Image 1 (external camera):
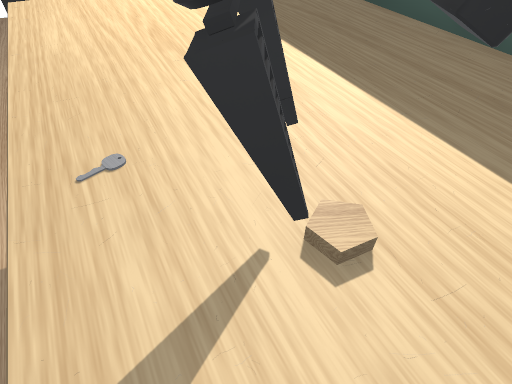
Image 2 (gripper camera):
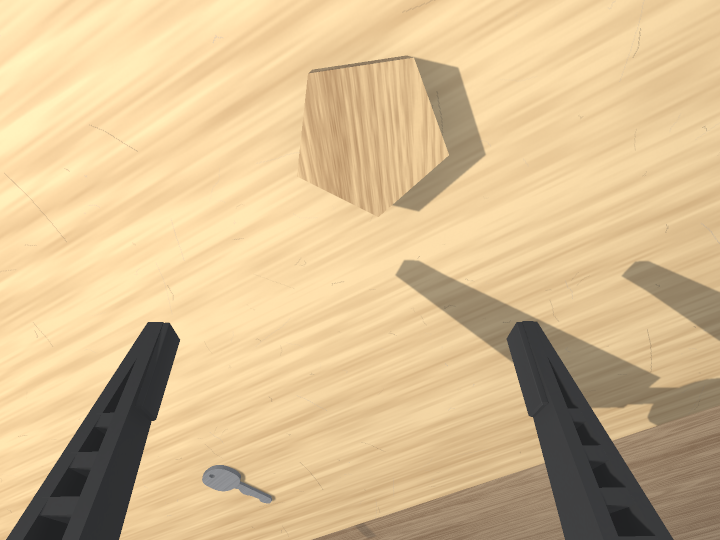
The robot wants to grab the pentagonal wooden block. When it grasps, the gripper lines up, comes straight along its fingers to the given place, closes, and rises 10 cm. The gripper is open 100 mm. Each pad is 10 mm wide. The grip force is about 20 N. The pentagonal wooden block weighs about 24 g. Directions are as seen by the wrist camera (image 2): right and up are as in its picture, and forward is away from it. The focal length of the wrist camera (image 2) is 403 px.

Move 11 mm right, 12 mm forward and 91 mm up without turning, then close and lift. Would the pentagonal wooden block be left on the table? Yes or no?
Yes
